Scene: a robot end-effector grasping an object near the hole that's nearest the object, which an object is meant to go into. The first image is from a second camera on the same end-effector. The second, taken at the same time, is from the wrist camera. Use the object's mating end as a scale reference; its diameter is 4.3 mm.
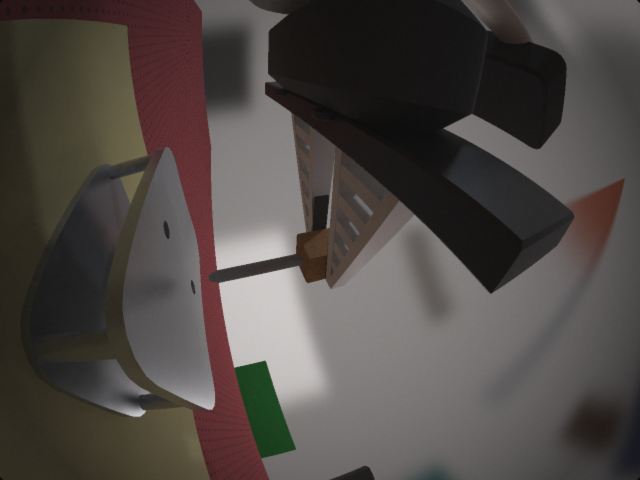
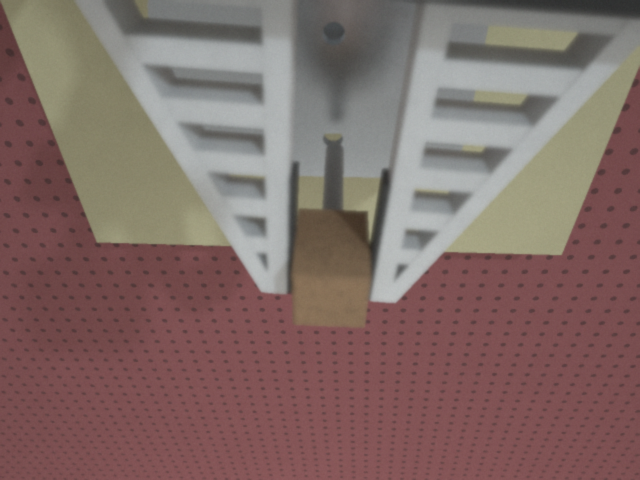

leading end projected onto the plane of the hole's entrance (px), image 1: (191, 281)
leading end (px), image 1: (209, 278)
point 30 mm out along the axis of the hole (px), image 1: (277, 269)
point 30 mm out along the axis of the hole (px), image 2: (328, 211)

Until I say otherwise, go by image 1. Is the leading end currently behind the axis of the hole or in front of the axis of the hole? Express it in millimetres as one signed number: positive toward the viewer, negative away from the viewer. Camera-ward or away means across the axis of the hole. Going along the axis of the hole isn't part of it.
1.1

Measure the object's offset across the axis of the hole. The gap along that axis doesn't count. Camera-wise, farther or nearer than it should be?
Nearer
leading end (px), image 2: (334, 145)

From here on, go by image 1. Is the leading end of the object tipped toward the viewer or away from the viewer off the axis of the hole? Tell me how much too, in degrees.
toward, 1.4°
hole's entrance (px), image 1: (193, 287)
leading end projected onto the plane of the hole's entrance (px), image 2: (335, 131)
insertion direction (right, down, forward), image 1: [-0.93, 0.19, -0.31]
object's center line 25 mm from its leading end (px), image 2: (332, 210)
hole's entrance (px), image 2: (332, 138)
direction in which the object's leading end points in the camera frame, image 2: [0.04, -0.67, 0.74]
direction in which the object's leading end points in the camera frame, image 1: [-0.93, 0.18, -0.33]
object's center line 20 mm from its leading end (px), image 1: (266, 266)
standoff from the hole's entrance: 6.5 mm

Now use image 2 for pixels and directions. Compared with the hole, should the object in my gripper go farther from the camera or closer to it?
It should go farther from the camera.
